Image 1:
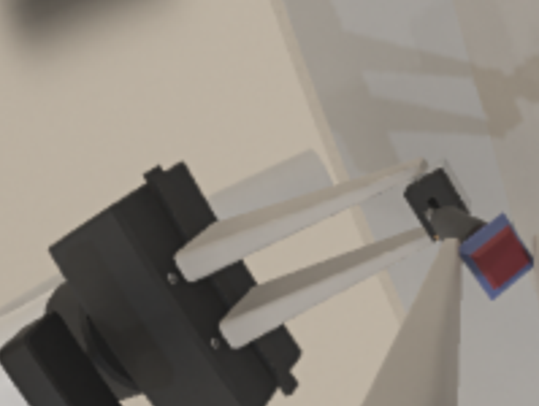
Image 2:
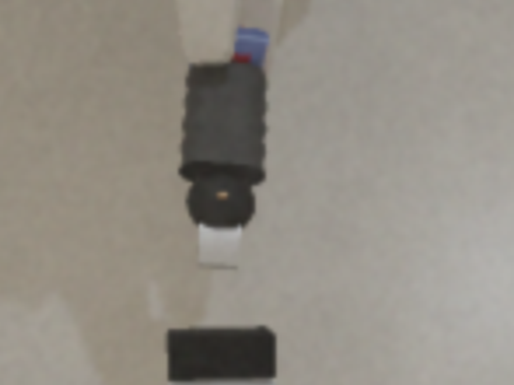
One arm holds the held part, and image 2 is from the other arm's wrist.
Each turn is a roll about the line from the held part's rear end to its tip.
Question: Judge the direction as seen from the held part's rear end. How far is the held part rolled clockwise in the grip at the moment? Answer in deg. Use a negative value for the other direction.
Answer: -30
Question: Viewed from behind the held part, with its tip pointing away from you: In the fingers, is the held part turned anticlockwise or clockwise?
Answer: Anticlockwise
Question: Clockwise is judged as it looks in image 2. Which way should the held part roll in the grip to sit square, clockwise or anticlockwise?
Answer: Anticlockwise
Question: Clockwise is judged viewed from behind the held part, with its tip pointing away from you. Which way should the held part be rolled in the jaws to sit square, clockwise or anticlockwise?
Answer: Clockwise
